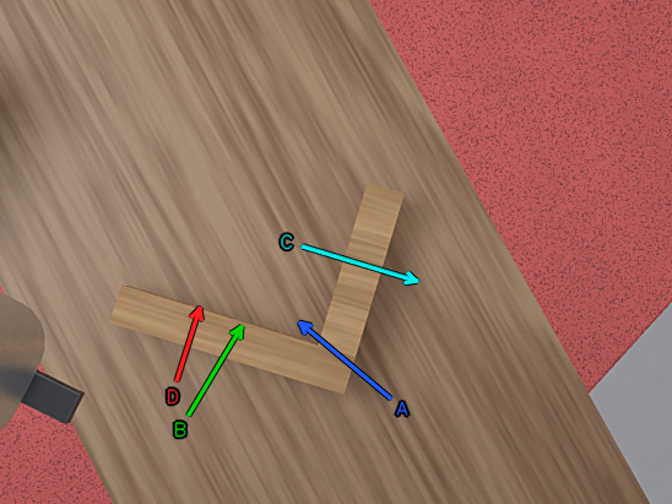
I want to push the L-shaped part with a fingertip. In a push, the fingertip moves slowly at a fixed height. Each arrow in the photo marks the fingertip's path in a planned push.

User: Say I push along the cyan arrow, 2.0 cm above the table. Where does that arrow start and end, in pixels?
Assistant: From [303, 246] to [416, 280]

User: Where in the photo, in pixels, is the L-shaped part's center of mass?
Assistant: [286, 310]

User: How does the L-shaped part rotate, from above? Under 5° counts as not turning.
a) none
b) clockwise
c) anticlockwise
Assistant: b
